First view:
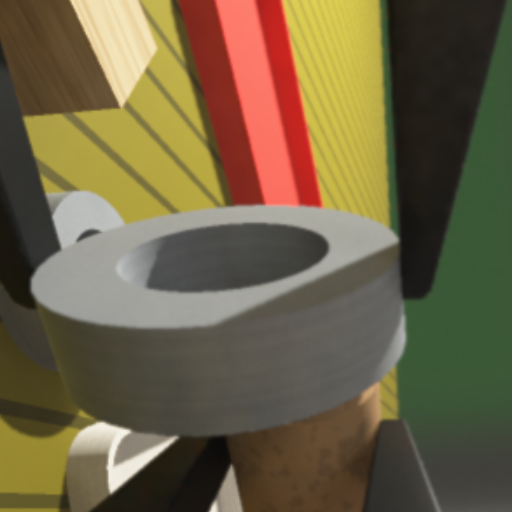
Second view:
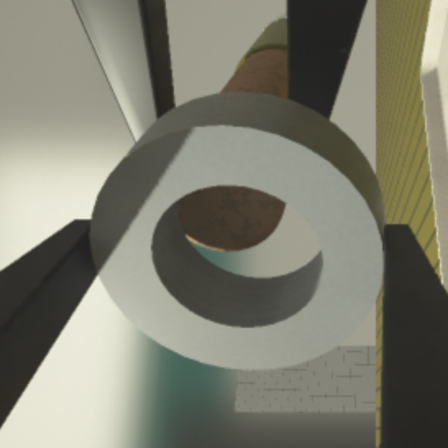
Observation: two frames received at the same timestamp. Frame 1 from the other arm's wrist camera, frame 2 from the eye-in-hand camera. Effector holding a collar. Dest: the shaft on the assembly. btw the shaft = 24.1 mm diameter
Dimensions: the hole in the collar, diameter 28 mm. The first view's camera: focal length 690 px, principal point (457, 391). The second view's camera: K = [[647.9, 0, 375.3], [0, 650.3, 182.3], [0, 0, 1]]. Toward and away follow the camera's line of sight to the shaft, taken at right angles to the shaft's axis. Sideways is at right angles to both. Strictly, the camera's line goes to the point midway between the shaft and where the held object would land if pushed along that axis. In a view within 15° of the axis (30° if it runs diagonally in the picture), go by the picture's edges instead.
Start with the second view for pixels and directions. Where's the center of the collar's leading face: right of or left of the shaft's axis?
Right
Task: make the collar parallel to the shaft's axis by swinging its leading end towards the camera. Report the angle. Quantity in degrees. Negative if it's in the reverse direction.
-1
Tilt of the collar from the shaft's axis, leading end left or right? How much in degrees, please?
1° left
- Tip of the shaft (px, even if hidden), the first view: (297, 369)
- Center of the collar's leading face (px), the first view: (244, 346)
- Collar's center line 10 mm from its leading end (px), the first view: (232, 283)
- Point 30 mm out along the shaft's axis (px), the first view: (269, 166)
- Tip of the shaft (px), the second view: (218, 202)
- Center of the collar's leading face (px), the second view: (254, 215)
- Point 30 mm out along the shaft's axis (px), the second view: (167, 299)
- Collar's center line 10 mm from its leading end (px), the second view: (243, 245)
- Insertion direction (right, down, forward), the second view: [0.03, -0.44, 0.90]
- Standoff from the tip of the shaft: 0.004 m
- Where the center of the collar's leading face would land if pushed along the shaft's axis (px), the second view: (258, 204)
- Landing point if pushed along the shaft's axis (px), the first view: (248, 369)
